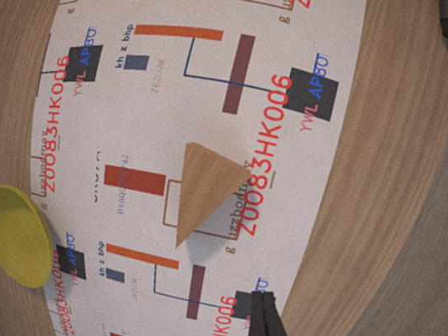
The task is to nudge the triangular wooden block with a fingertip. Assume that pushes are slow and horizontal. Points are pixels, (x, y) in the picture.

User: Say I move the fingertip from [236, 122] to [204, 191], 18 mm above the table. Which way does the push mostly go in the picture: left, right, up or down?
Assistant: down

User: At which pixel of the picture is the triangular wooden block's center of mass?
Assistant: [205, 187]

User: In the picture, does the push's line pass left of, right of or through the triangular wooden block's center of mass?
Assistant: Through it

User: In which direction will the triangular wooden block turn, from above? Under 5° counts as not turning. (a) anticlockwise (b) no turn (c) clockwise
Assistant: b
